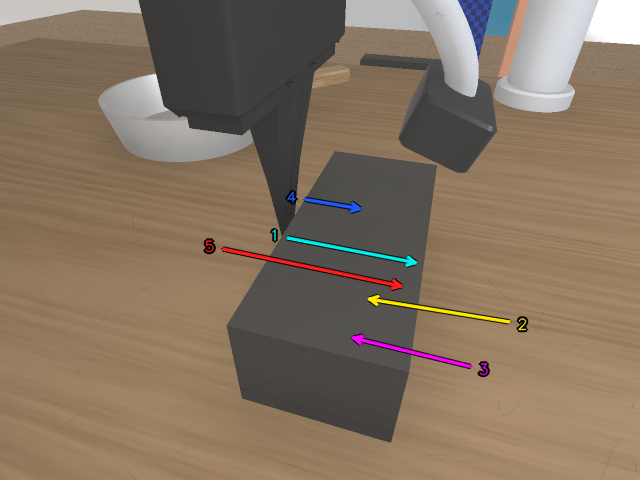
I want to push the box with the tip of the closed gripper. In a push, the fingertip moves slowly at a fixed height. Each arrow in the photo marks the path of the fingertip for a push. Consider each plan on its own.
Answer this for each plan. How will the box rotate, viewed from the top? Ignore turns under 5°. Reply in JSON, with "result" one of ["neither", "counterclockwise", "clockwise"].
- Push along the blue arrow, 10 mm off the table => {"result": "clockwise"}
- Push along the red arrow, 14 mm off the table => {"result": "neither"}
